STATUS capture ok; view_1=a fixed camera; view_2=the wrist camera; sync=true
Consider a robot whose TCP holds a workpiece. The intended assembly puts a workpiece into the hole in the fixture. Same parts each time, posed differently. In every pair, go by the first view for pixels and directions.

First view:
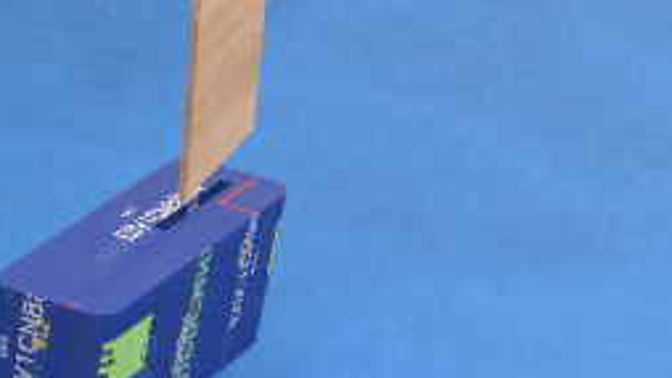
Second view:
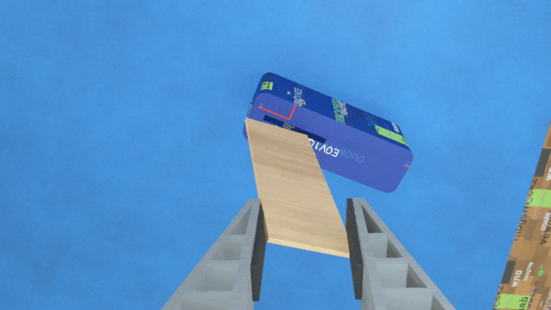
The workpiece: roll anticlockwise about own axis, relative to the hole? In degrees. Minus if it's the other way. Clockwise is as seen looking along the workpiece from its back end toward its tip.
1
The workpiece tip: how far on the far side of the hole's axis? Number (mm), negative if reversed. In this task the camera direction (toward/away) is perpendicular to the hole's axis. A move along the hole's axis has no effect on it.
10
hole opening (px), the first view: (193, 204)

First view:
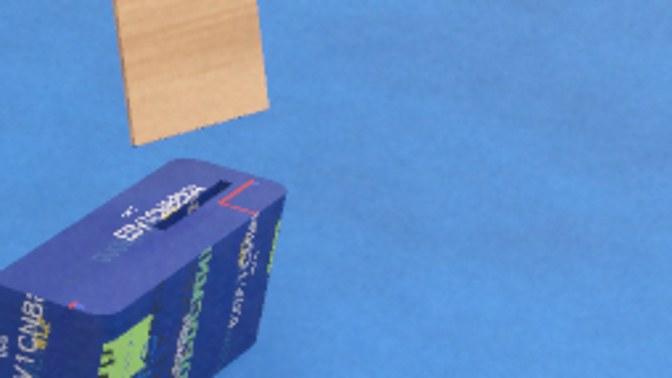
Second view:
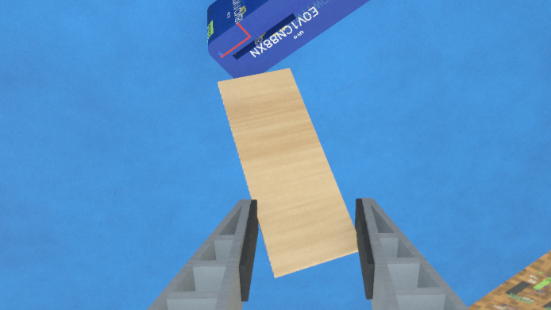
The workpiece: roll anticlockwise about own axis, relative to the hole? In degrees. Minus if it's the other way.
-35
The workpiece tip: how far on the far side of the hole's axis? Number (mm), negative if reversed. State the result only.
15
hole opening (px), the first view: (193, 204)

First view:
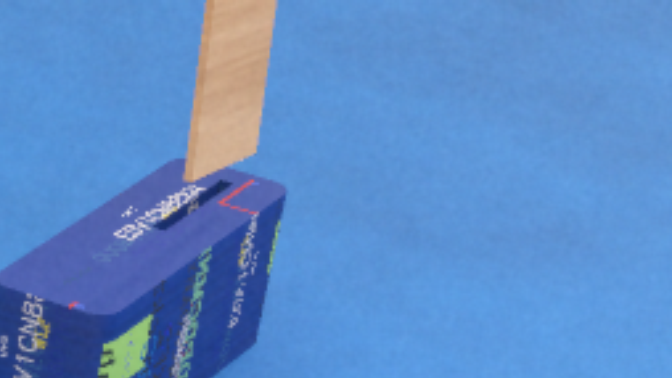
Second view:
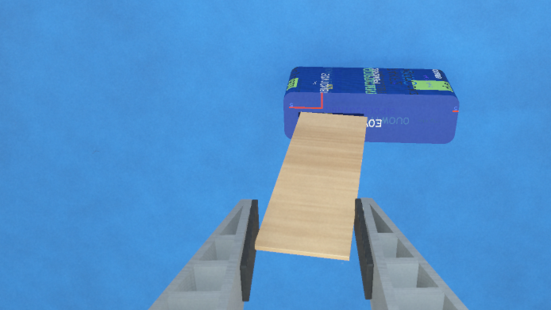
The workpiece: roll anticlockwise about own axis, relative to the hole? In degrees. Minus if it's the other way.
0
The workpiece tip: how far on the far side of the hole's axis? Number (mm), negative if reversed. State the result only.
-4
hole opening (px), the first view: (193, 204)
